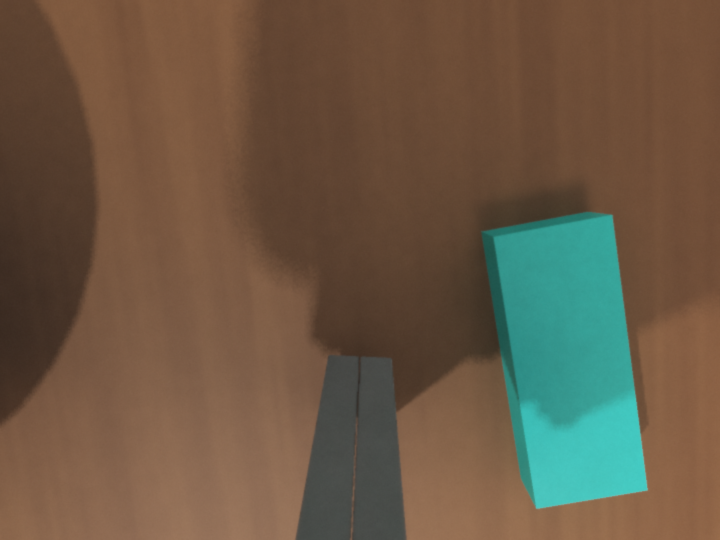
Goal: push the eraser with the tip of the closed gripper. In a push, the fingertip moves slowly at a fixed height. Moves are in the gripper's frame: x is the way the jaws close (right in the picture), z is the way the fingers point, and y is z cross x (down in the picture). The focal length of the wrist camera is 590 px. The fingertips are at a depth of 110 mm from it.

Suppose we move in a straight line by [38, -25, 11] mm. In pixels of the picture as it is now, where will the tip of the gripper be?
[579, 259]

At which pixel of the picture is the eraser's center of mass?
[562, 358]

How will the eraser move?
It slides, and turns clockwise by about 25° (seen from above).
